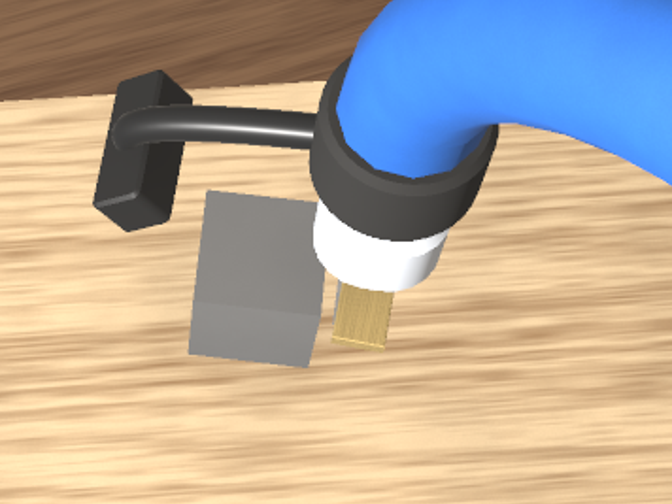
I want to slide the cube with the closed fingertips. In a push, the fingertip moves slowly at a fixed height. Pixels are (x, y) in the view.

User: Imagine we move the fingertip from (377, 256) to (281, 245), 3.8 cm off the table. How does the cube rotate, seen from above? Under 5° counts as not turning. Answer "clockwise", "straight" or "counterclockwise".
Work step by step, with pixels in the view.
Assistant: In the view, it goes mostly left.
The center of mass is at (258, 280). Projected to the push's height, it's at (260, 268).
The push's line passes above the center of mass.
Pushing left, above the center of mass, turns it counterclockwise.
Answer: counterclockwise
